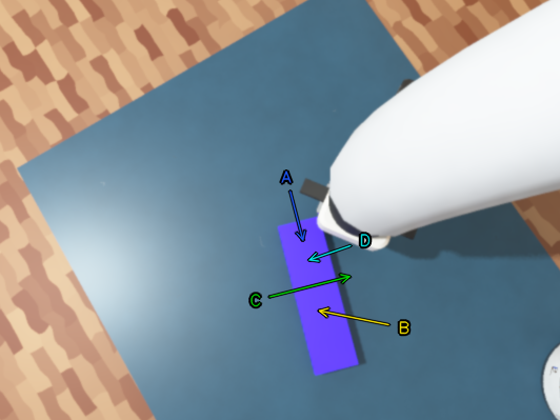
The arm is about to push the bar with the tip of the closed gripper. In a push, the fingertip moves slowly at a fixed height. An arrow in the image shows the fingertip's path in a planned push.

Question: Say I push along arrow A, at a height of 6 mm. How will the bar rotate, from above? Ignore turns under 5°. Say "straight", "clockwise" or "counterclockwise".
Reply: straight
